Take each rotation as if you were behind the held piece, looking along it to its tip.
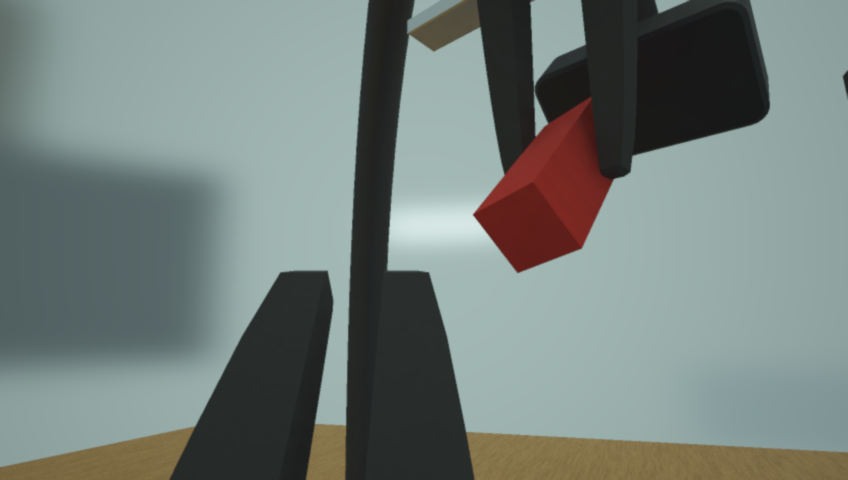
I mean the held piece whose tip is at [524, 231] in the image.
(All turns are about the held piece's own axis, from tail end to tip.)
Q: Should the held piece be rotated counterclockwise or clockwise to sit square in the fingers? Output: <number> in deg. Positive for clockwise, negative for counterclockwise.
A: -13.5

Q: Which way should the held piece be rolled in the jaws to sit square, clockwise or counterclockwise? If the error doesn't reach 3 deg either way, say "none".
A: counterclockwise
